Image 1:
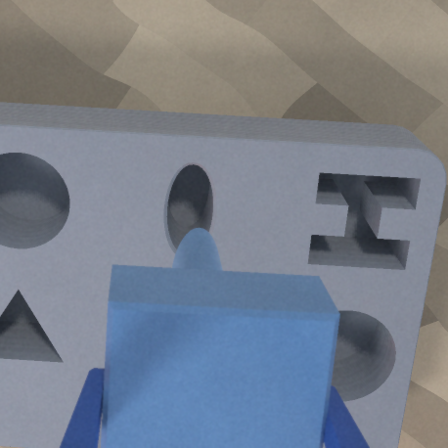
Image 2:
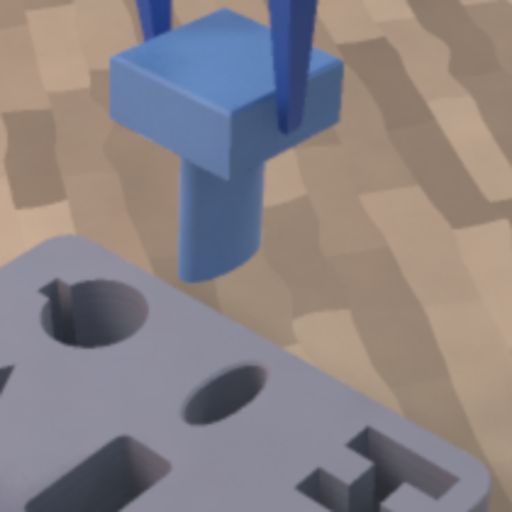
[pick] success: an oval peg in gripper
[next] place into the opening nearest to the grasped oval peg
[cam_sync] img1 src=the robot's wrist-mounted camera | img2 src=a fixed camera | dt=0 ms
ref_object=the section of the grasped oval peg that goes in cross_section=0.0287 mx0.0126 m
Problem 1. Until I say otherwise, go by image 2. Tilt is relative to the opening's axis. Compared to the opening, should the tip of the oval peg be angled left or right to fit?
Right.

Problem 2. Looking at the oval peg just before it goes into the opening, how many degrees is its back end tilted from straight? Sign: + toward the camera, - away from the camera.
-2°

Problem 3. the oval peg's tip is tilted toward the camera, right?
yes

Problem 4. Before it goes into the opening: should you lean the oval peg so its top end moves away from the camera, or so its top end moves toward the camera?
toward
